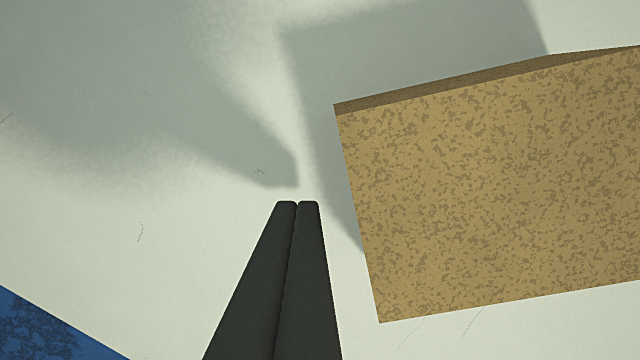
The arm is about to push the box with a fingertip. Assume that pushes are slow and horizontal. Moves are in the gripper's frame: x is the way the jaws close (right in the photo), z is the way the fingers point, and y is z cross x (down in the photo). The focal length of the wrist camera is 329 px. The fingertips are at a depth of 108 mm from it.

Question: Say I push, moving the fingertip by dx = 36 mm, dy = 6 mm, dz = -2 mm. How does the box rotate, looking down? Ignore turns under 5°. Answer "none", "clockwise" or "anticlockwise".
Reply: anticlockwise
